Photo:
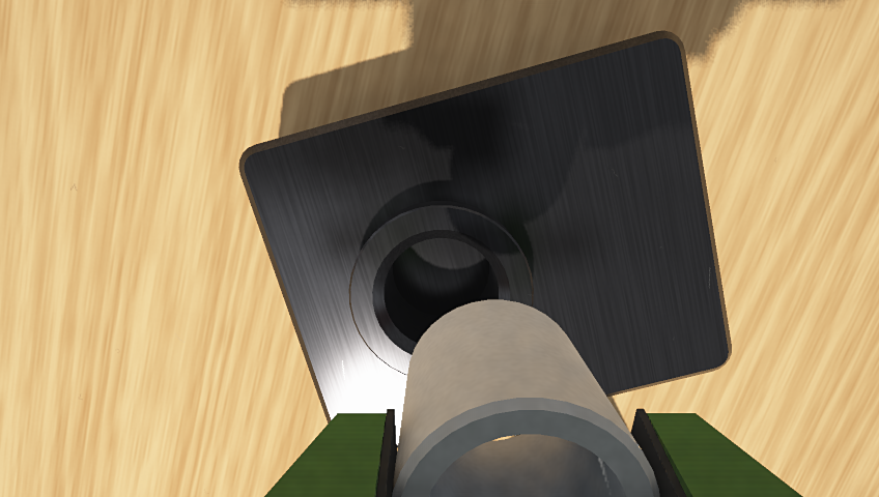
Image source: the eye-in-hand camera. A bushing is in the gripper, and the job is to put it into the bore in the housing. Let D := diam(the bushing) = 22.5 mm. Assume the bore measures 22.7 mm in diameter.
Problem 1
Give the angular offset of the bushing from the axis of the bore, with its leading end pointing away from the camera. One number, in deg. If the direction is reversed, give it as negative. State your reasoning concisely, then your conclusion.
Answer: Leading end at (493, 382)
20 mm back along its center line: (516, 485)
If it were straight, that would be at (516, 485)
The difference has a component of 0.2 px closer to the camera
At about 9.57 px/mm, that's 0.2 / 9.57 = 0.0 mm
Its rear end leans asin(0.0 / 20) = 0° that way
Answer: 0
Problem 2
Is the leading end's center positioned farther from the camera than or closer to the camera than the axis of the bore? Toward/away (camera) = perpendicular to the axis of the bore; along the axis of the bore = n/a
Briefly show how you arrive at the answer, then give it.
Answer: Leading end at (493, 382), bore at (441, 297)
Gap along the axis ≈ 33.2 mm
Pushed straight in, it lands at (475, 301)
Its miss has a component of 8.0 px farther from the camera
Scale that way ≈ 4.93 px/mm
Offset = 8.0 / 4.93 = 1.6 mm
Answer: Farther
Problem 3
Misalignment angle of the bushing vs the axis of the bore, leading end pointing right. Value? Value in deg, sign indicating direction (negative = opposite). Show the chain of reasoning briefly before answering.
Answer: Leading end at (493, 382)
20 mm back along its center line: (516, 485)
If it were straight, that would be at (516, 485)
The difference has a component of 0.4 px right
At about 10.97 px/mm, that's 0.4 / 10.97 = 0.0 mm
Its rear end leans asin(0.0 / 20) = 0° that way
Answer: 0
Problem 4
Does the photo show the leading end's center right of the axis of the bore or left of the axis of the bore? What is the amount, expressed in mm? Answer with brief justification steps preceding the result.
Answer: Leading end at (493, 382), bore at (441, 297)
Gap along the axis ≈ 33.2 mm
Pushed straight in, it lands at (475, 301)
Its miss has a component of 33.7 px right
Scale that way ≈ 5.17 px/mm
Offset = 33.7 / 5.17 = 6.5 mm
Answer: Right, 6.5 mm
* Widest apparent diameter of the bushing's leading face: 173 px
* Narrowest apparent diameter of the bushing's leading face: 158 px
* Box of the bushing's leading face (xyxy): [407, 300, 579, 458]
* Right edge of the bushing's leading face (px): (579, 372)
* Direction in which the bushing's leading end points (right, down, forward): [0.00, -0.21, 0.98]
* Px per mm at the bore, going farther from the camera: 4.9
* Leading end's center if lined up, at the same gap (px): (442, 376)
